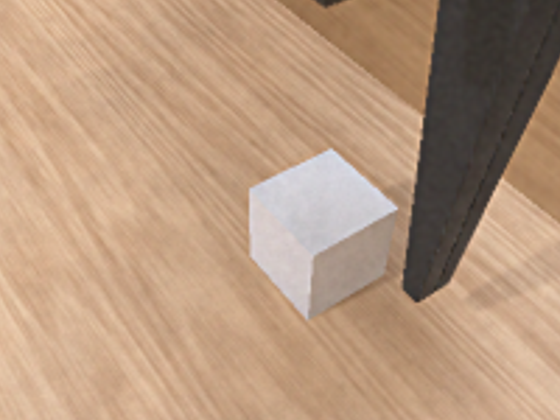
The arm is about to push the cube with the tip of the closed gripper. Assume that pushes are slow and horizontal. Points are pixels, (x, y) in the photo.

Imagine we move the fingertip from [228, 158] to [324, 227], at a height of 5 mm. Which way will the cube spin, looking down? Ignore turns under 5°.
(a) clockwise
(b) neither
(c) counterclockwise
a
